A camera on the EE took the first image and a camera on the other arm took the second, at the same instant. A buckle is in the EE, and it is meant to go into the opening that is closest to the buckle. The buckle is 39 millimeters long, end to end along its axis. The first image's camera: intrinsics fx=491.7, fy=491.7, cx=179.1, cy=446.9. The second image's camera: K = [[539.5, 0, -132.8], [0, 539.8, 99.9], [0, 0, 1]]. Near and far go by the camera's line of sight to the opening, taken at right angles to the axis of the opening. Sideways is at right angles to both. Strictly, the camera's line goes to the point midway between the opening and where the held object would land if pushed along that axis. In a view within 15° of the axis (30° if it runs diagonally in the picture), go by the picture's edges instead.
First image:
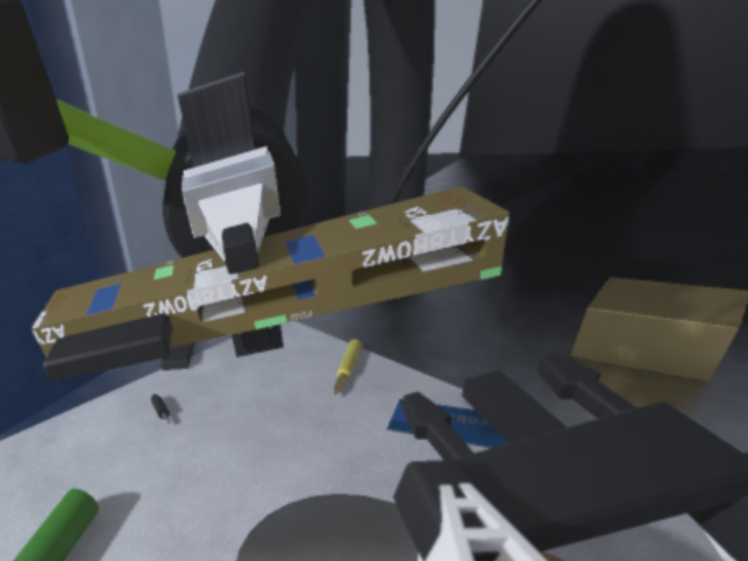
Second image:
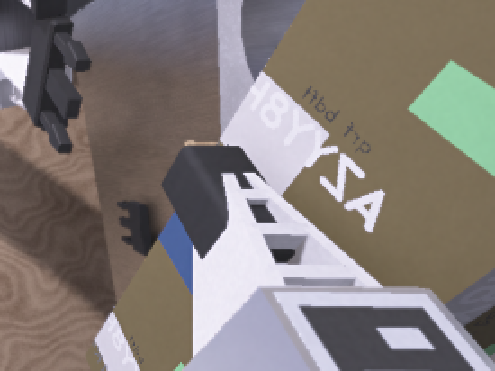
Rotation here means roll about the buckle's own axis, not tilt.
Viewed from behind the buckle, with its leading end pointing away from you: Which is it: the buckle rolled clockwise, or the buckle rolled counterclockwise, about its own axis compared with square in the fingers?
counterclockwise
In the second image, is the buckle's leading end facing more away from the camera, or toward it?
toward
